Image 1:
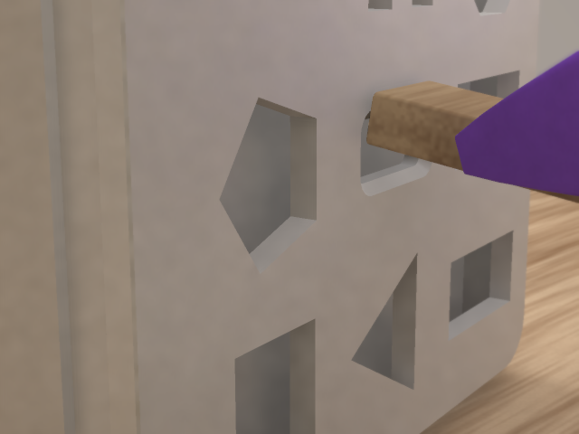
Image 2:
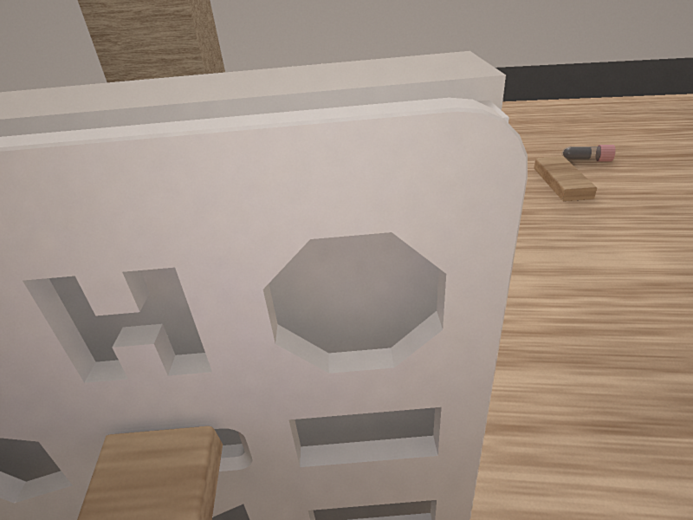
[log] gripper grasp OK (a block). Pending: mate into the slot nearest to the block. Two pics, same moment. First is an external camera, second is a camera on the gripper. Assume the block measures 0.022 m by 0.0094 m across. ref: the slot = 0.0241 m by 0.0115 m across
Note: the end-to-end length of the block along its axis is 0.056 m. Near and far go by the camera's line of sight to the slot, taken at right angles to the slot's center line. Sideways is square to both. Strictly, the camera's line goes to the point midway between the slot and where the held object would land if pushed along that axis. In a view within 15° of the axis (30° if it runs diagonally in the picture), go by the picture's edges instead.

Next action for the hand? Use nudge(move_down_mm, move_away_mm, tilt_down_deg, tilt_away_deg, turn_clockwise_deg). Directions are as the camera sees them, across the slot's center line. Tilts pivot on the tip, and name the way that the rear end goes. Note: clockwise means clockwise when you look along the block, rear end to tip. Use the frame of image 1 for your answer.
nudge(6.1, 3.0, -9, -2, 0)
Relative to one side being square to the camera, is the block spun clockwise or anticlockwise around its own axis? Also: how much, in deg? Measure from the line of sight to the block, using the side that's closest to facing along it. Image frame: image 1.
Anticlockwise, 14 deg
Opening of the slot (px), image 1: (399, 145)
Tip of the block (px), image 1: (399, 111)
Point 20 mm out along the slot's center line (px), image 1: (500, 155)
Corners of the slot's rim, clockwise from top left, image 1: (366, 122), (430, 106), (428, 165), (365, 187)
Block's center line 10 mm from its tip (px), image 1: (448, 124)
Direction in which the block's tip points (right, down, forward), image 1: [-0.82, -0.27, 0.50]
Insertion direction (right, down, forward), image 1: [-0.83, -0.13, 0.54]
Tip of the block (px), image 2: (166, 440)
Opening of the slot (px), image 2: (184, 453)
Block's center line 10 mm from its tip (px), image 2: (153, 491)
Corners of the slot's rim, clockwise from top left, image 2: (120, 442), (234, 433), (245, 464), (138, 473)
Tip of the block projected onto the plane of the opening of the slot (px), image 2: (167, 436)
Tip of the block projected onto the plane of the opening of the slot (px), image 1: (395, 110)
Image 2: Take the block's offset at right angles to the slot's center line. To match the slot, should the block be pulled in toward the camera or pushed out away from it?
Pushed out
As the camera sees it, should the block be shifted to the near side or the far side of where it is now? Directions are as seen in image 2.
the far side
